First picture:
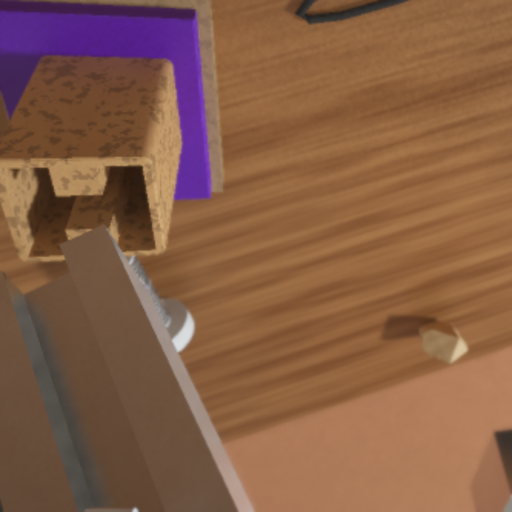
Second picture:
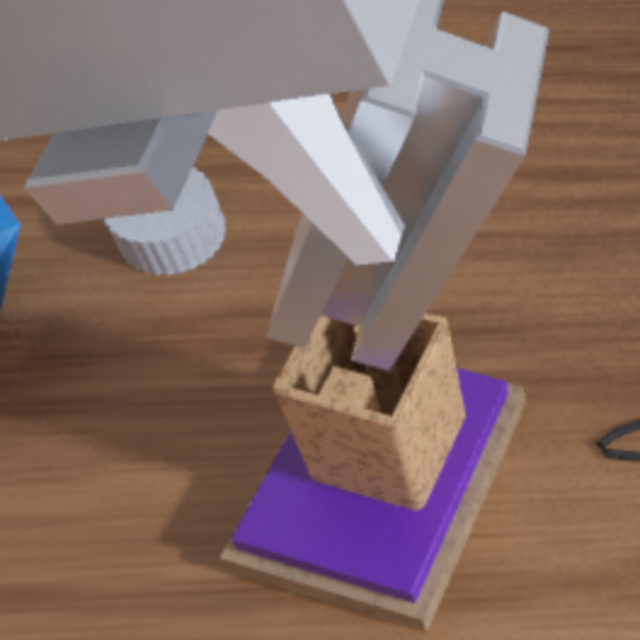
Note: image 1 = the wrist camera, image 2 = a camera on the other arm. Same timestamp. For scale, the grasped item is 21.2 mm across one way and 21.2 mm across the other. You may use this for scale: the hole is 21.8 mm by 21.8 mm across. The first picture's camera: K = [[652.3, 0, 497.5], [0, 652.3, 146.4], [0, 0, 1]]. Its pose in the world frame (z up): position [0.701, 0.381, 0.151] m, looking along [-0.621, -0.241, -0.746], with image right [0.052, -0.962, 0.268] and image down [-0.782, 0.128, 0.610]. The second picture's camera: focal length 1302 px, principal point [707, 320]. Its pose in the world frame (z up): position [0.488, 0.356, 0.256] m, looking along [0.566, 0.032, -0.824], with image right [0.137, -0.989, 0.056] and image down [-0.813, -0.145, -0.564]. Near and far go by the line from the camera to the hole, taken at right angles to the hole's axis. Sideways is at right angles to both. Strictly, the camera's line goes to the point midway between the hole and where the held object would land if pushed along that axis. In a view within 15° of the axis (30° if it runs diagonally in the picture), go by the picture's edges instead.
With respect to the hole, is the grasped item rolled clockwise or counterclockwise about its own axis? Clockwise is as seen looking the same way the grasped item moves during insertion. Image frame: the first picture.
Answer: Counterclockwise

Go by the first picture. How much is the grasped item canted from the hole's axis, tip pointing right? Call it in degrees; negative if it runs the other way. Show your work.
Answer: Tip at [61, 292]
30 mm back along its center line: [116, 439]
If it were straight, that would be at [8, 470]
The difference has a component of 99.2 px right
At about 8.58 px/mm, that's 99.2 / 8.58 = 11.6 mm
Its rear end leans asin(11.6 / 30) = 23° that way, so its tip points left
Final answer: -23

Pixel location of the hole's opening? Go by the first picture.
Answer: [83, 212]

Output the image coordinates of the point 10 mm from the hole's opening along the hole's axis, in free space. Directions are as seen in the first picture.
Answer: [72, 252]

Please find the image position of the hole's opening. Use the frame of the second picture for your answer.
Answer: [361, 353]

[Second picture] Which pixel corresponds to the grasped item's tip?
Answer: [341, 301]

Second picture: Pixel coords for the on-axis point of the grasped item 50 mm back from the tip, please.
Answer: [411, 160]

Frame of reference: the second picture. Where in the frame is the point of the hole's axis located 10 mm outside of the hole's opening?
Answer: [352, 323]

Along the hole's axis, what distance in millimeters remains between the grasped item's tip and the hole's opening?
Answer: 18.2 mm

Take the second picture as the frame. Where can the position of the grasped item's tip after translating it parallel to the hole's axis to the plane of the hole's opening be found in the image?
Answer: [358, 357]

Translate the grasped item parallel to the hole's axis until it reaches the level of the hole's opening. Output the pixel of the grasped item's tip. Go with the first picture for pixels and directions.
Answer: [83, 216]

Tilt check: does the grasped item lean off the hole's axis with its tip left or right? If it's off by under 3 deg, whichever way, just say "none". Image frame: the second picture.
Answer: Left

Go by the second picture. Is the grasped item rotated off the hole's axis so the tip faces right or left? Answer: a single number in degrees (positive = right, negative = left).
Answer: -18
